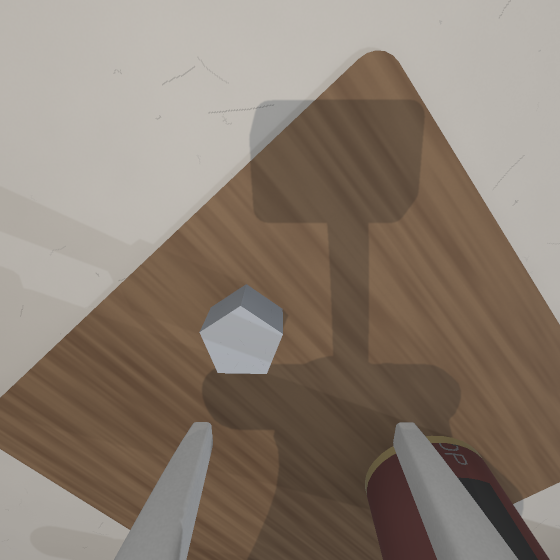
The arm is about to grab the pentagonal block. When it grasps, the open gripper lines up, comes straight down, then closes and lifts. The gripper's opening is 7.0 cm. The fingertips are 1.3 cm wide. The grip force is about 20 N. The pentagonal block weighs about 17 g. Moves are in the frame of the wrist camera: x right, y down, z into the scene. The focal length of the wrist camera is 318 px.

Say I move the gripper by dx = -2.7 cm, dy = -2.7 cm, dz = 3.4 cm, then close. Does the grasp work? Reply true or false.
true

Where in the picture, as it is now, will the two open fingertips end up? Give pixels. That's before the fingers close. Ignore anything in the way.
(172, 344) and (315, 344)

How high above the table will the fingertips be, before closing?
0.6 cm
